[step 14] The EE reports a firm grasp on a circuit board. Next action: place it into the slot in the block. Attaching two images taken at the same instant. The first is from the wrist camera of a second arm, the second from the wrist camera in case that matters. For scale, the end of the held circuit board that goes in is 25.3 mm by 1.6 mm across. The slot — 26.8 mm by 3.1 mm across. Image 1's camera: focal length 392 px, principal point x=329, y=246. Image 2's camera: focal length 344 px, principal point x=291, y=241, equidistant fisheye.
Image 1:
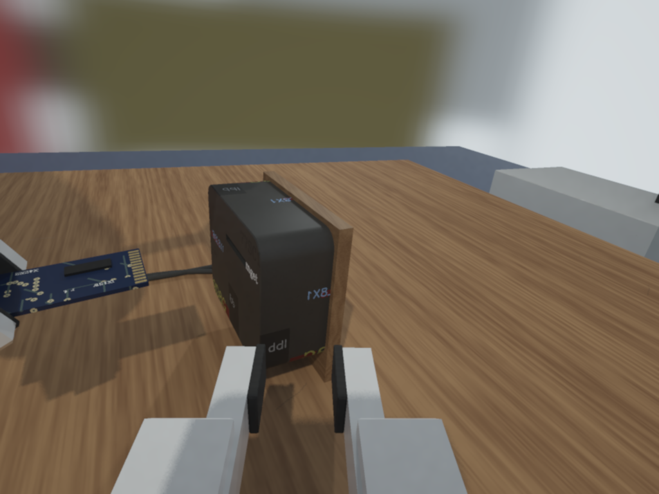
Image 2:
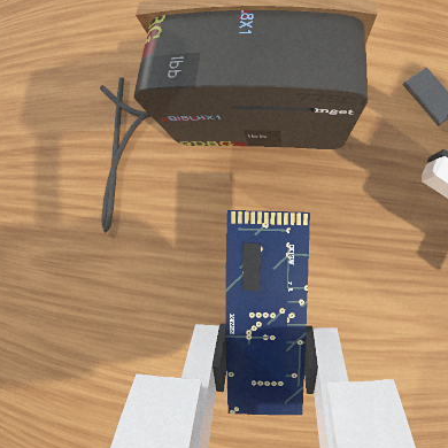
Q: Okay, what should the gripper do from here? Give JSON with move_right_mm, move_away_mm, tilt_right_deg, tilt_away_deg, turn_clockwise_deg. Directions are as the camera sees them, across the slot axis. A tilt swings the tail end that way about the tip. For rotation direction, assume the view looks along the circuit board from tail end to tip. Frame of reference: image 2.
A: {"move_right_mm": -0.6, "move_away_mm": -0.7, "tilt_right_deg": -1, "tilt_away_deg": -4, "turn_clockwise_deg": -2}
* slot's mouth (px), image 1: x=235, y=249
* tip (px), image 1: x=143, y=265
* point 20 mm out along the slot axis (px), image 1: x=183, y=257
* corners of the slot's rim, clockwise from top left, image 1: x=225, y=233, x=245, y=260, x=245, y=268, x=226, y=239
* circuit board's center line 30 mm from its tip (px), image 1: x=44, y=286
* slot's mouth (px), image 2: x=272, y=108
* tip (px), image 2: x=268, y=211
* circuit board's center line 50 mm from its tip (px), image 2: x=265, y=366
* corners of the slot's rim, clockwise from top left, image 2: x=230, y=105, x=314, y=108, x=313, y=111, x=231, y=109
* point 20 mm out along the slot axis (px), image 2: x=268, y=167
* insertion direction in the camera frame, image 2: [0.04, -1.00, 0.03]
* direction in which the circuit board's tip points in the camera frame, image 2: [0.03, -1.00, -0.03]
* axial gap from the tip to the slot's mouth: 34 mm
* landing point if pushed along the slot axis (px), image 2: x=274, y=109
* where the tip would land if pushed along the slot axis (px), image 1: x=235, y=251

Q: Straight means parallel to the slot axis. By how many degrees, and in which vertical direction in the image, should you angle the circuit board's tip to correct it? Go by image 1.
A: 3.5° down

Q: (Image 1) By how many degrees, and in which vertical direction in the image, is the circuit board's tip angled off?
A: 3.5° up
